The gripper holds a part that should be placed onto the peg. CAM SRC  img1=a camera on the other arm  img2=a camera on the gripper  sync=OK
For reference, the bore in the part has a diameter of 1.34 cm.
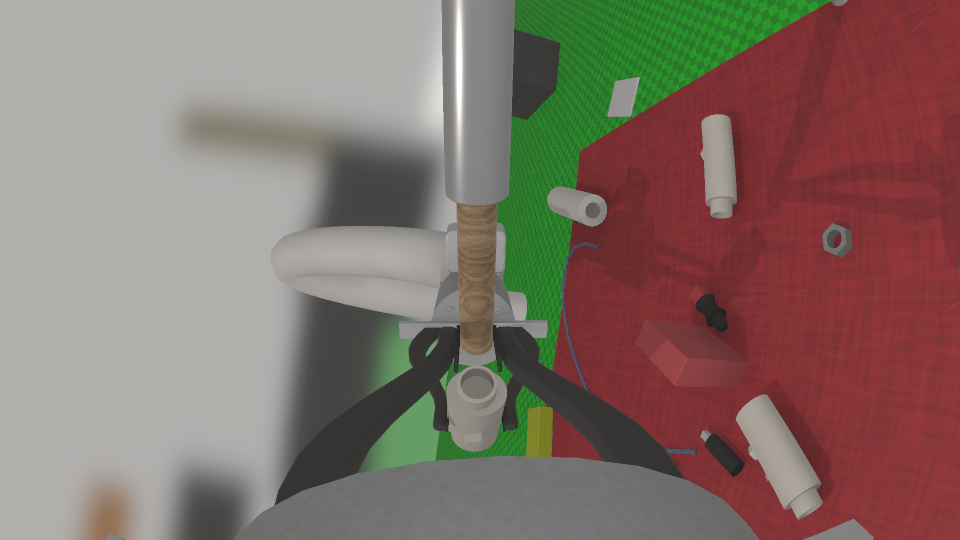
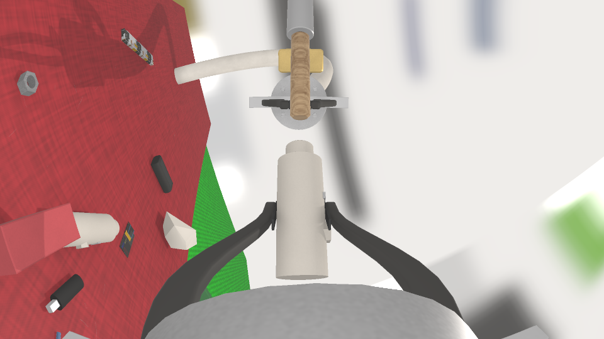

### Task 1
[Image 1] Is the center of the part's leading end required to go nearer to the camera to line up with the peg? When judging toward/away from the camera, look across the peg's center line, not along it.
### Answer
no

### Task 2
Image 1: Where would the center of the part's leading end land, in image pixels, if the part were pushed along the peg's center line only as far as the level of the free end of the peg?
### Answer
(477, 351)

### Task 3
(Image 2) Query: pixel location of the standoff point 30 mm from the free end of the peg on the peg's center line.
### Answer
(300, 166)

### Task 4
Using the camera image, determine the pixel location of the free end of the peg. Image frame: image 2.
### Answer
(300, 117)

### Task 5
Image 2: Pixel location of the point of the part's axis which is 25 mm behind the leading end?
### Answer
(300, 185)

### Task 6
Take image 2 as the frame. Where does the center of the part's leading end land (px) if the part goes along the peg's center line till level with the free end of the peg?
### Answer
(299, 119)

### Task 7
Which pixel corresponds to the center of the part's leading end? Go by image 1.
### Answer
(477, 383)

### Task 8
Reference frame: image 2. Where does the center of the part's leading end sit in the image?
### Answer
(299, 147)

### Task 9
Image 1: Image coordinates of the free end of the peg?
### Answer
(476, 346)

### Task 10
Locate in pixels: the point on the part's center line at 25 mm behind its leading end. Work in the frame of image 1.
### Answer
(476, 403)

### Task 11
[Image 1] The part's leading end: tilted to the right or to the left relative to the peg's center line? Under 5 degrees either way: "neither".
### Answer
neither

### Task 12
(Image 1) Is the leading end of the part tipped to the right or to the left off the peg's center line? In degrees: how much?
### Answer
1 degree right

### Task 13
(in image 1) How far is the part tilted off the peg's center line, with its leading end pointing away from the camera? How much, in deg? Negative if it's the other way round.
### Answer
-20

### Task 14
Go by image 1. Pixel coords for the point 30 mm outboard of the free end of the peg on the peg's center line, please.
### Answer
(476, 397)

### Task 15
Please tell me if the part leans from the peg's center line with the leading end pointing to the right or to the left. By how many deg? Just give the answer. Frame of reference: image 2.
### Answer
1 degree left
